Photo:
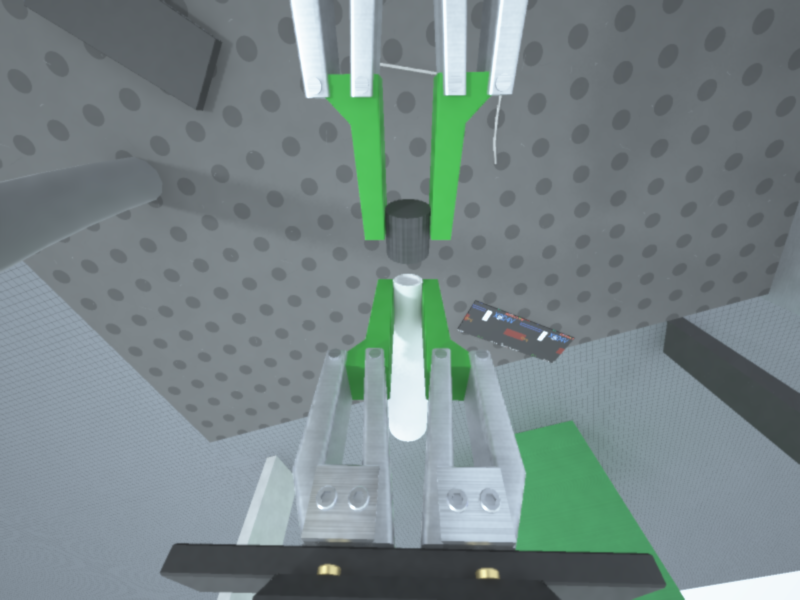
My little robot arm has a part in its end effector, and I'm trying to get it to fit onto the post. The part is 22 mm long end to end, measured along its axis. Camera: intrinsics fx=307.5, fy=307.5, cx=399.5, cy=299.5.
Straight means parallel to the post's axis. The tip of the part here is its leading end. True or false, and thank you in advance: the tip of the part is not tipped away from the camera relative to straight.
False
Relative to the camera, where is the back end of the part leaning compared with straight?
Toward the camera
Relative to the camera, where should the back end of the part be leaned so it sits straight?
Away from the camera
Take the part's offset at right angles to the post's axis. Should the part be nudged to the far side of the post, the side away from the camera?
Yes
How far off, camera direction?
3.7 mm too close to the camera.
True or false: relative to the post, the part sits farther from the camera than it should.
False
